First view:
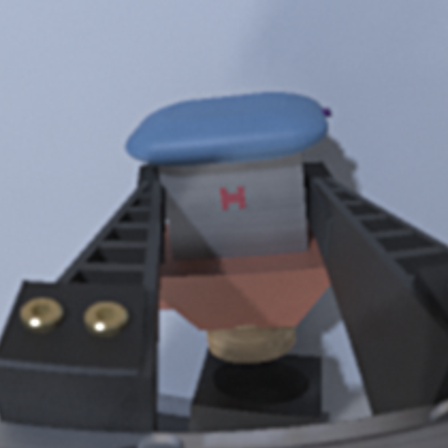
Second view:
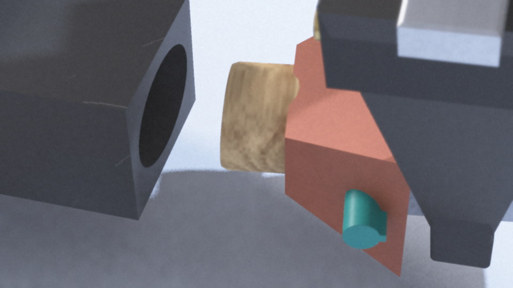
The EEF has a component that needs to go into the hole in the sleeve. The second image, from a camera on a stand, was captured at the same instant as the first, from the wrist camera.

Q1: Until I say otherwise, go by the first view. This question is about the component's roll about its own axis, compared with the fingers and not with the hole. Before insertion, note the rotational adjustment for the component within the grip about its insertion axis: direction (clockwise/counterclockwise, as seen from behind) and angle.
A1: Counterclockwise, 11°
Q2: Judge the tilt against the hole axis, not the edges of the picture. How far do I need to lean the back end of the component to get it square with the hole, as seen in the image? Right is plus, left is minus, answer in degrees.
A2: 9°
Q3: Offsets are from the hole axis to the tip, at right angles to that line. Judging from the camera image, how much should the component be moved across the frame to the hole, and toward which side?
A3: 4 mm toward the right
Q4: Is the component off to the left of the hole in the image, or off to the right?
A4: It's off to the left.
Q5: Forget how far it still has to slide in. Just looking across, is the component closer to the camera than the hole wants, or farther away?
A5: farther away
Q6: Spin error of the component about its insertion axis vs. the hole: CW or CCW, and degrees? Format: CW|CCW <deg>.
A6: CCW 3
